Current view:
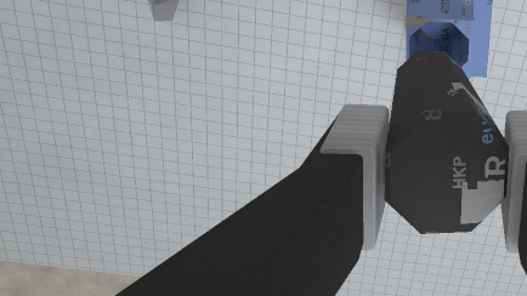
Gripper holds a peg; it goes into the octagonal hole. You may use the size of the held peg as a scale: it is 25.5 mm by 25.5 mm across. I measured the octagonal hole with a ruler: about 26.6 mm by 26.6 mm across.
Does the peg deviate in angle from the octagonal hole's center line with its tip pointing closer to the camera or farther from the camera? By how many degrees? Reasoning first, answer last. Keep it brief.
If it were straight, the peg would be seen about 31° from end-on
It's seen about 12° from end-on
Its tail end leans 31 - 12 = 19° closer to the camera, so its tip points farther from the camera
=> farther, 19 deg

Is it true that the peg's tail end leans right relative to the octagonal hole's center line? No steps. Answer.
yes

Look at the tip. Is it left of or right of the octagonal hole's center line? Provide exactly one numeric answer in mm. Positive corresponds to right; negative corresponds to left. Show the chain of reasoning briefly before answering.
Tip at (429, 82), octagonal hole at (439, 49)
Gap along the axis ≈ 28.4 mm
Pushed straight in, it lands at (434, 49)
Its miss has a component of 4.8 px left
Scale that way ≈ 2.23 px/mm
Offset = 4.8 / 2.23 = 2.2 mm
=> -2.2

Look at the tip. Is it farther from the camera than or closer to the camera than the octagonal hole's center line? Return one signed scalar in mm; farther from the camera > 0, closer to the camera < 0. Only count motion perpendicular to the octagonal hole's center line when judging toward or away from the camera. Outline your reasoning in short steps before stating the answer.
Tip at (429, 82), octagonal hole at (439, 49)
Gap along the axis ≈ 28.4 mm
Pushed straight in, it lands at (434, 49)
Its miss has a component of 0.7 px farther from the camera
Scale that way ≈ 1.98 px/mm
Offset = 0.7 / 1.98 = 0.4 mm
=> 0.4
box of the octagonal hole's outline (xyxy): [409, 21, 469, 75]
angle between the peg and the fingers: 13 deg
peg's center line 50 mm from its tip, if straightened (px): (418, 169)
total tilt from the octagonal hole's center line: 20 deg
